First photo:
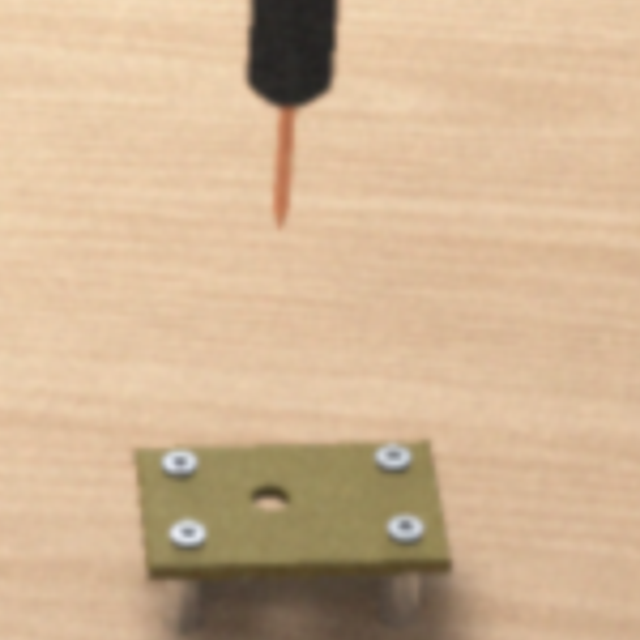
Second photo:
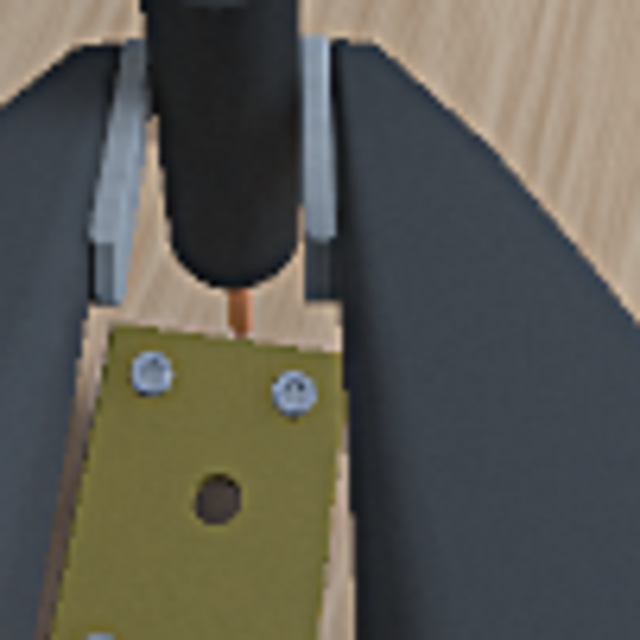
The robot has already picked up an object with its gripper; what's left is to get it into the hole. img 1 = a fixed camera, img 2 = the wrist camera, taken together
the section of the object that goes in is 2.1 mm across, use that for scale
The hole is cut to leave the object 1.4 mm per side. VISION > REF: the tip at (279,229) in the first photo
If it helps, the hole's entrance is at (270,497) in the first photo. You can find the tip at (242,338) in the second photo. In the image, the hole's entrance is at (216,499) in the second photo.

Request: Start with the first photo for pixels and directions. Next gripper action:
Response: Move the object 1.1 mm to the right and 3.5 mm nearer to the camera. Then push it straight in.
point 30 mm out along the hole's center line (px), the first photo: (283,304)
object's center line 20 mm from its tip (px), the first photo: (288,89)
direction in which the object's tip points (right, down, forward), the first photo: [0.03, 0.69, 0.72]
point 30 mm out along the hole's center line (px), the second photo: (204,380)
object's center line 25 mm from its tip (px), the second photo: (233,203)
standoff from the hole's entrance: 38.8 mm
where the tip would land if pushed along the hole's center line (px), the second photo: (252,497)
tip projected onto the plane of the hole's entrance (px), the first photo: (263,480)
